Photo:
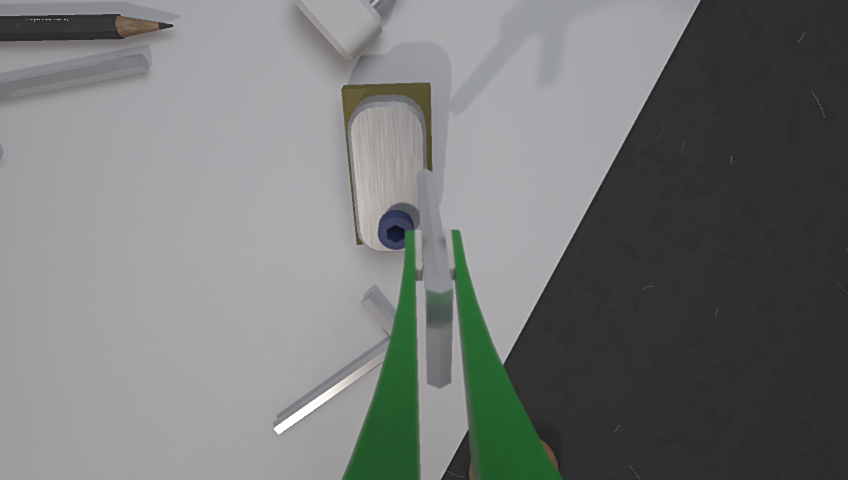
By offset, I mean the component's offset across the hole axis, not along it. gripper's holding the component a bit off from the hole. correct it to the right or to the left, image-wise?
to the left
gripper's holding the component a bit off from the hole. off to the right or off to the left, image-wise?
to the right
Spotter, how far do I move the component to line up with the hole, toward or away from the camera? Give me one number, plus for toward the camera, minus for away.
-26.4 mm
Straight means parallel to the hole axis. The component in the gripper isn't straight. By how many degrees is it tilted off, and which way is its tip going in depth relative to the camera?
1.8°, tip toward the camera
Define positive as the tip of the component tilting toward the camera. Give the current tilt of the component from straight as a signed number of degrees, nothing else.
1.8
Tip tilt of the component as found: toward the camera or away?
As found, the tip is tilted 1.8° toward the camera.
